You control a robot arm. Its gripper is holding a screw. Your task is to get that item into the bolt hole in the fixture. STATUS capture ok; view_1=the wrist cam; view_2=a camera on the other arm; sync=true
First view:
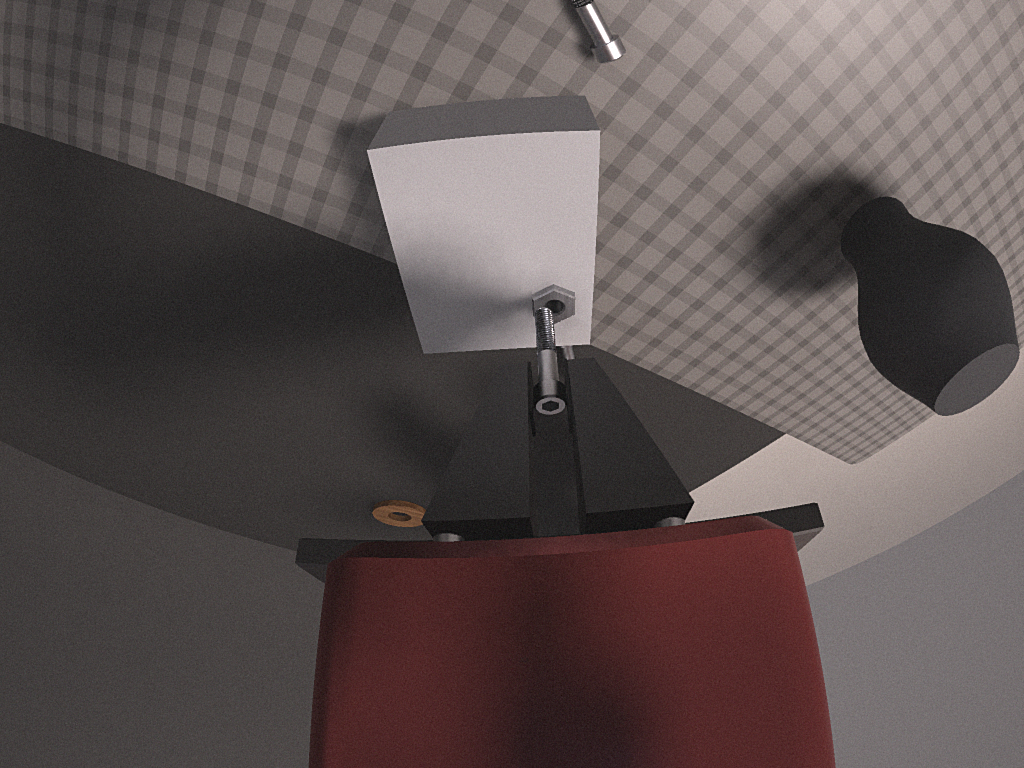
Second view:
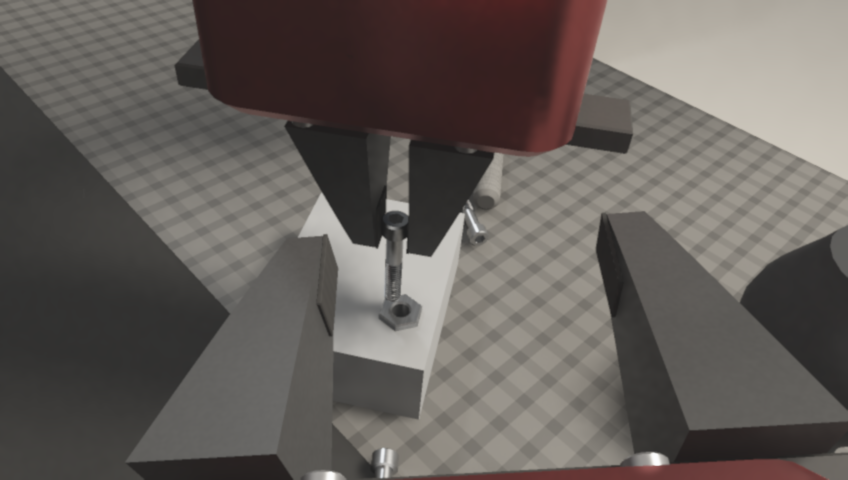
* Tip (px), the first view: (543, 313)
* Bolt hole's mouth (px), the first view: (554, 308)
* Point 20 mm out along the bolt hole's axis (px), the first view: (559, 363)
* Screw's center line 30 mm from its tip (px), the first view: (550, 404)
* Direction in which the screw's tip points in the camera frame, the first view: [-0.02, -0.77, 0.64]
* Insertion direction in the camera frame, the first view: [-0.02, -0.77, 0.64]
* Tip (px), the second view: (392, 296)
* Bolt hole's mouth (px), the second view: (400, 309)
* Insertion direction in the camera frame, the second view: [-0.06, 0.73, 0.68]
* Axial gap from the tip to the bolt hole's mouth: 0.0034 m
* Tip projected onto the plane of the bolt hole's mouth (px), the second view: (391, 304)
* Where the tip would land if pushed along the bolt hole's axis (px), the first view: (542, 305)
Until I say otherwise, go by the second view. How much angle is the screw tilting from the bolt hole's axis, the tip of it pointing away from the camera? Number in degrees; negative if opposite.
0
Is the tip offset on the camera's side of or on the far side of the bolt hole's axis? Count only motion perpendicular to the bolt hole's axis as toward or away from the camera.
Far side
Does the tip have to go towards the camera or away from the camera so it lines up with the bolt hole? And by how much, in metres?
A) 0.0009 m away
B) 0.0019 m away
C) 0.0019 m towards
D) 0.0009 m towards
C
